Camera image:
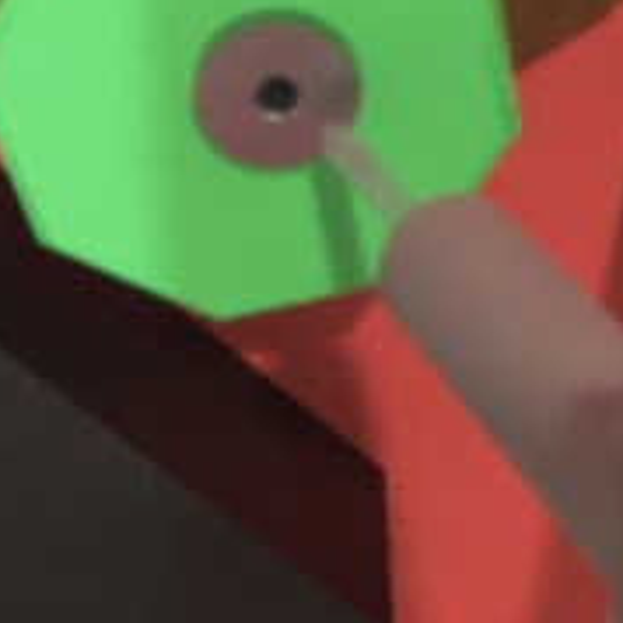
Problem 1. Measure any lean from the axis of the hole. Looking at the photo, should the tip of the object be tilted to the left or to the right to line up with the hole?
To the right.
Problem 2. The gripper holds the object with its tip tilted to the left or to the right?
The tip is tilted to the left.
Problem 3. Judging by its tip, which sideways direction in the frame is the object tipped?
Left
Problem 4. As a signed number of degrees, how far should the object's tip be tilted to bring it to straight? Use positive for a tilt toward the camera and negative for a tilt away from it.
+13°
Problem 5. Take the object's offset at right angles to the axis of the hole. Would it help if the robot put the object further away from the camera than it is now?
No
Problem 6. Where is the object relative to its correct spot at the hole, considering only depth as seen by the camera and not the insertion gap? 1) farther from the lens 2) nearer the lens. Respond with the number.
1
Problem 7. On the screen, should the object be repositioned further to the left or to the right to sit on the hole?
It should be repositioned further to the left.
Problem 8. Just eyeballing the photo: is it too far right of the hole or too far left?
It's too far right.
